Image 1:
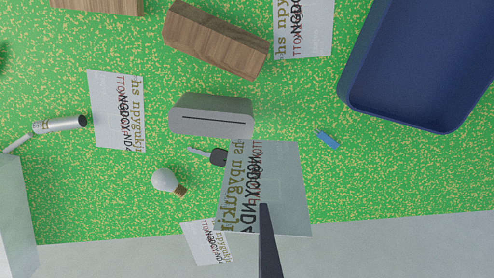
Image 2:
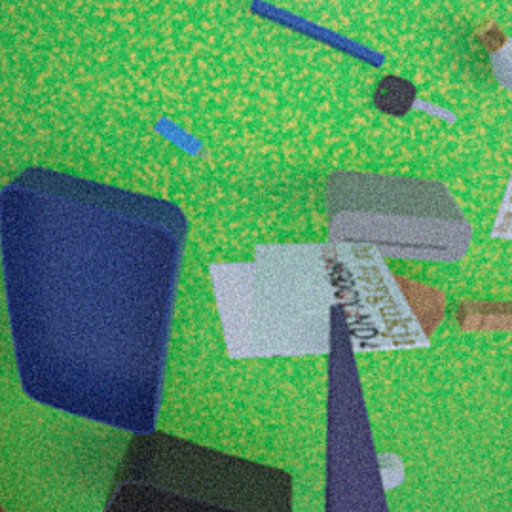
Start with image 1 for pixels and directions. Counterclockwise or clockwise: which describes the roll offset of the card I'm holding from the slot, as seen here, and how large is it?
Counterclockwise, 6°.
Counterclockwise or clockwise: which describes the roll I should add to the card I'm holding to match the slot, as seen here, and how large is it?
Clockwise, 6°.
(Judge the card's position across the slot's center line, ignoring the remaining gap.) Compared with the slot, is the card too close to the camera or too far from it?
Too far
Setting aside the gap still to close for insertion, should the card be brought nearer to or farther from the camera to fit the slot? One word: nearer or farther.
nearer
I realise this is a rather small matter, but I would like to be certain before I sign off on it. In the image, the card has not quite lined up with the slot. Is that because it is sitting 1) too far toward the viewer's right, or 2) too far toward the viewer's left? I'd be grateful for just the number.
1
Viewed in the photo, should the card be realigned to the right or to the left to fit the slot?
Left
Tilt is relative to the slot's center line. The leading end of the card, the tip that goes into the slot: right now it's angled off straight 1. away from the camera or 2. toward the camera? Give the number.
2
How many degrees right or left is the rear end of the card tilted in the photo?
3° left.
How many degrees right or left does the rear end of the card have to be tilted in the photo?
3° right.
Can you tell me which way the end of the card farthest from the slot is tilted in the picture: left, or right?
Left
